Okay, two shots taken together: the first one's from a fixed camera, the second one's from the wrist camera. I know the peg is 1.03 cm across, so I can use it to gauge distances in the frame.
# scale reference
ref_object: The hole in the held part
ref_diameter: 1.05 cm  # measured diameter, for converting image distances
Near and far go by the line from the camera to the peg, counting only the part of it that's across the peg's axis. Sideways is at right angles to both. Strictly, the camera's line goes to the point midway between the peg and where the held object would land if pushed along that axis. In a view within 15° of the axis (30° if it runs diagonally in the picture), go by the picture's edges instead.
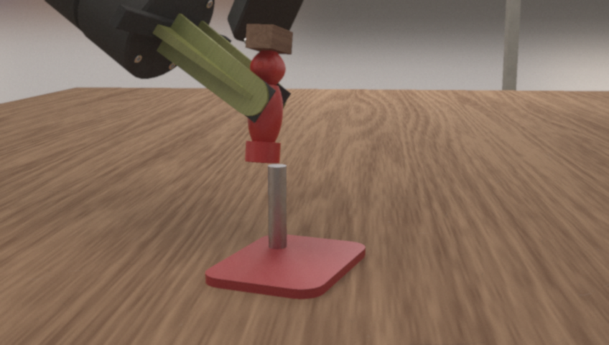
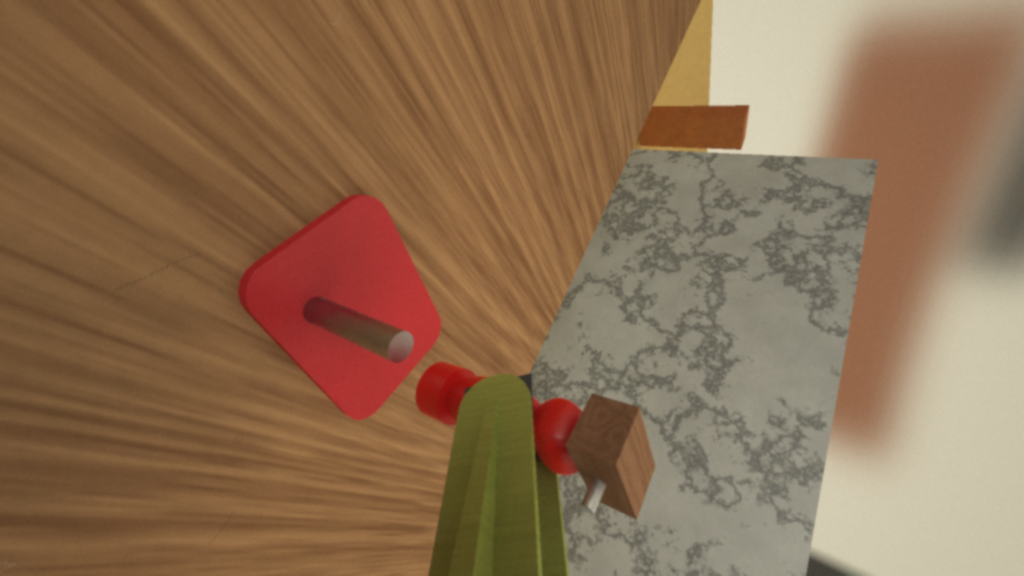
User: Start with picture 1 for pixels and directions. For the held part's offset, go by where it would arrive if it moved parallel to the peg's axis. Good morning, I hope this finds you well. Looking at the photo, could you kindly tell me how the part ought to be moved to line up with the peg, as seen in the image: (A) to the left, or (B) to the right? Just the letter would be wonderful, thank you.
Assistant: B
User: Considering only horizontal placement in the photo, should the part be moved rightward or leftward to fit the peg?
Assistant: It should be moved rightward.
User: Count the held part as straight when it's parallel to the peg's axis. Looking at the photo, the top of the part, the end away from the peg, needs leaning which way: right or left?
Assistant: left
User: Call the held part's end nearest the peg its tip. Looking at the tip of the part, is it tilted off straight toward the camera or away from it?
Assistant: Toward
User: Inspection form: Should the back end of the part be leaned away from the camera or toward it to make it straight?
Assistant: The back end should be leaned 8° toward the camera.
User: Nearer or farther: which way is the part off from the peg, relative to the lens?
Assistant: Nearer
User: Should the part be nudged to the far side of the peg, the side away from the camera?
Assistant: Yes
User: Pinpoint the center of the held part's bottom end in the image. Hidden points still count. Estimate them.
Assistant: (262, 162)
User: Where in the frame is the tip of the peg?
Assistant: (277, 165)
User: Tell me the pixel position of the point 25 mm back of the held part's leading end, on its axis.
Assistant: (265, 114)
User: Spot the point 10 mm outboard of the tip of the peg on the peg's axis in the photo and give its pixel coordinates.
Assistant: (277, 147)
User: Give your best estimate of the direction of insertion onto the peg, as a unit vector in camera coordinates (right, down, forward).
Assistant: [0.00, 0.98, 0.19]
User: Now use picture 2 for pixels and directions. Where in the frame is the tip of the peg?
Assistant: (401, 347)
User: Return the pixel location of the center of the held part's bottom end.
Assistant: (436, 388)
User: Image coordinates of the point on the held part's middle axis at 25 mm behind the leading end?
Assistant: (492, 409)
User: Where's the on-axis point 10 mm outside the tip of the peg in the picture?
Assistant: (423, 357)
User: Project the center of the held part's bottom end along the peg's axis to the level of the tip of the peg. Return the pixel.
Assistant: (425, 383)
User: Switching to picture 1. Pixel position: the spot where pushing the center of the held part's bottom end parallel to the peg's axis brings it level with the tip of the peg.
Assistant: (262, 172)
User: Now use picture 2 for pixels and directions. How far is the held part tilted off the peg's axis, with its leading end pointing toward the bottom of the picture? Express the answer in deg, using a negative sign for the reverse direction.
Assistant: 4
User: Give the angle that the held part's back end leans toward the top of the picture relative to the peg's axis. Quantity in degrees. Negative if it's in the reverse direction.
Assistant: 4
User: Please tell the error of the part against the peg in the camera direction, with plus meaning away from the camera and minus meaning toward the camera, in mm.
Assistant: +19.4 mm
